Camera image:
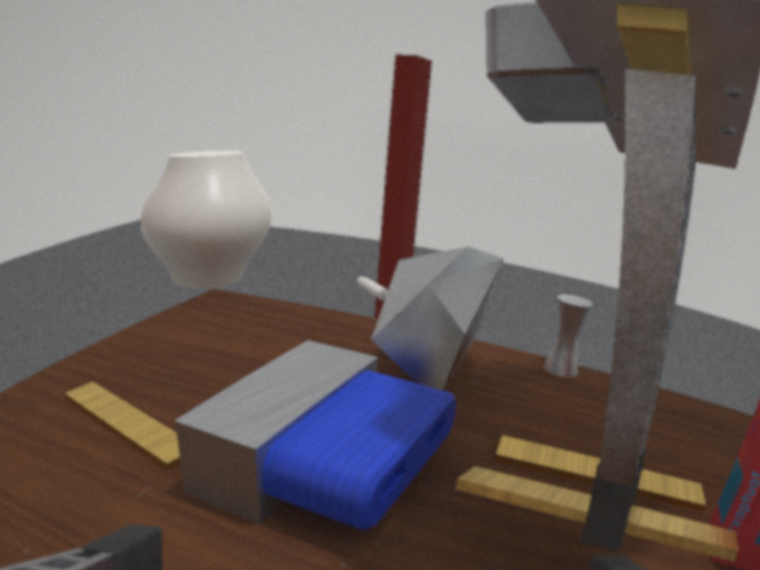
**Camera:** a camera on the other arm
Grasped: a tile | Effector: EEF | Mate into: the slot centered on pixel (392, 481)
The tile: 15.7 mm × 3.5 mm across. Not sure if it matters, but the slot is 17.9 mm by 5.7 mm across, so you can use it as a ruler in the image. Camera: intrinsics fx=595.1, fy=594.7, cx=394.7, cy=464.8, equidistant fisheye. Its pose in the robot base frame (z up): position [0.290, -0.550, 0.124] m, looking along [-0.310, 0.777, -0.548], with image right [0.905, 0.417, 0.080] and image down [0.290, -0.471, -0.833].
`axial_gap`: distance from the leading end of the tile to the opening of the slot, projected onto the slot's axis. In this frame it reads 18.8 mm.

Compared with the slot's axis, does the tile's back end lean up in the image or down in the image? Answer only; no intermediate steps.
Up
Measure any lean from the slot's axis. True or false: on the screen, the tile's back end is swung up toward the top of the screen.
True
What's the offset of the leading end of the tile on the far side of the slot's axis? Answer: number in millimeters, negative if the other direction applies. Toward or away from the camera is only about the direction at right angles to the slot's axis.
13.3
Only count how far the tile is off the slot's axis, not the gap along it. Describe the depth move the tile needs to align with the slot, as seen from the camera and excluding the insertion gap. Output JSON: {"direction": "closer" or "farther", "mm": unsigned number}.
{"direction": "closer", "mm": 13.3}
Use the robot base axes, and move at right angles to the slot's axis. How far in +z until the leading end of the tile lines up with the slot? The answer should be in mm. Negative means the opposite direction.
1.1
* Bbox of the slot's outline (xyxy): [379, 459, 405, 503]
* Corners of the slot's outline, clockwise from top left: (405, 459), (403, 474), (379, 503), (380, 488)
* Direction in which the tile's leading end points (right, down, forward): [-0.88, -0.23, 0.42]
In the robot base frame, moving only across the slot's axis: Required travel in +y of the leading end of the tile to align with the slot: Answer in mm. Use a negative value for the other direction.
-15.6
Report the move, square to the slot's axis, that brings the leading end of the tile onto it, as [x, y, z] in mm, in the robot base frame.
[0.0, -15.6, 1.1]
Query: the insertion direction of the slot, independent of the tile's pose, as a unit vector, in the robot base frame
[-1.00, 0.00, 0.00]
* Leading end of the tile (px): (465, 477)
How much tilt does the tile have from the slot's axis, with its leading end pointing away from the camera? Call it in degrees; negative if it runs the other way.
6.9
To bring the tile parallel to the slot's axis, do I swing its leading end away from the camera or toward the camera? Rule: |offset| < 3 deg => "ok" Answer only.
Toward
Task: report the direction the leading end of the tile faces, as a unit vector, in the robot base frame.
[-0.99, 0.07, -0.11]
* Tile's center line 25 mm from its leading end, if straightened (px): (538, 500)
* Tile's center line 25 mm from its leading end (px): (538, 495)
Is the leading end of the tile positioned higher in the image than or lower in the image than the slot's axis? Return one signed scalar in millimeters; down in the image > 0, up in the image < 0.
-8.2
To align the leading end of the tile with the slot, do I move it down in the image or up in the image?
Down
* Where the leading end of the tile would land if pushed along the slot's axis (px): (412, 460)
